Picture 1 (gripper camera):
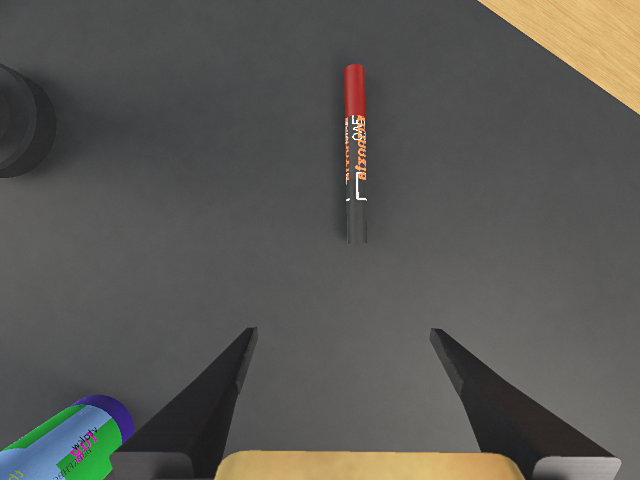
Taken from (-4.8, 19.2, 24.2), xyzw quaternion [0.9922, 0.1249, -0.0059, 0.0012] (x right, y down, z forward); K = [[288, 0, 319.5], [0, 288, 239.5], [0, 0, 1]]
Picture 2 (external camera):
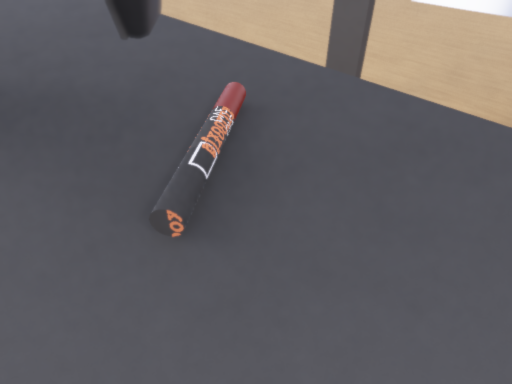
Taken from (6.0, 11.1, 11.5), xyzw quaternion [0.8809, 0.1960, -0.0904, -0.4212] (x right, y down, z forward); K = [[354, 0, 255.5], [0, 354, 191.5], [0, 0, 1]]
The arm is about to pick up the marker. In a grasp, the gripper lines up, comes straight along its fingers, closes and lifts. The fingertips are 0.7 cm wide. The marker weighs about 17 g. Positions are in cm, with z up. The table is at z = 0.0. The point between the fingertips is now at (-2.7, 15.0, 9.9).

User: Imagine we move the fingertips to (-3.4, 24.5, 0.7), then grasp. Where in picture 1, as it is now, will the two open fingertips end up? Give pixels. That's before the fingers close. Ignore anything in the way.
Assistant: (304, 180) and (409, 180)

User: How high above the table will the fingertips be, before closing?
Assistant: 0.7 cm

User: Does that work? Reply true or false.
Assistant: true

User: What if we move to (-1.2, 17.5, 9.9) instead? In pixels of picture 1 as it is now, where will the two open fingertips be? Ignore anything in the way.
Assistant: (300, 290) and (473, 290)

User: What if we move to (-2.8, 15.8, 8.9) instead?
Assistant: (263, 310) and (424, 310)

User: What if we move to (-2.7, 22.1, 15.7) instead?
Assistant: (273, 159) and (564, 159)

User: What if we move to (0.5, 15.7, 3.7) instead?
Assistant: (323, 305) and (443, 305)
